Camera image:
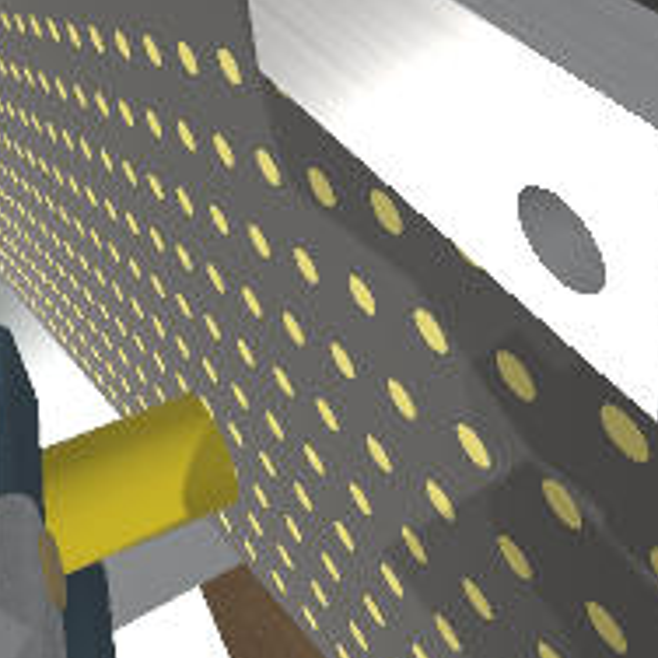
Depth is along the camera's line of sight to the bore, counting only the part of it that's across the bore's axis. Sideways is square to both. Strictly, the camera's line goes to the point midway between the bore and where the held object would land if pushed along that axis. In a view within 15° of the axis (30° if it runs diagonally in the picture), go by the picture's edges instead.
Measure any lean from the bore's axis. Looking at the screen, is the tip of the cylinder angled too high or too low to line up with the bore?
Too low
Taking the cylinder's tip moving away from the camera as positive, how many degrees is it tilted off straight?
6°
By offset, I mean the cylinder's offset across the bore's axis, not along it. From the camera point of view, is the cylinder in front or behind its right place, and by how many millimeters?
Behind, 5 mm
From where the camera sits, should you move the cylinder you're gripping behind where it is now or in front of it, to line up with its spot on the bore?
In front
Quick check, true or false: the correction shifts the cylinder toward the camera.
True
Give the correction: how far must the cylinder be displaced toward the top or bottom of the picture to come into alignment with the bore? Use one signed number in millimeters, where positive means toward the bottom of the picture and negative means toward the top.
-2 mm
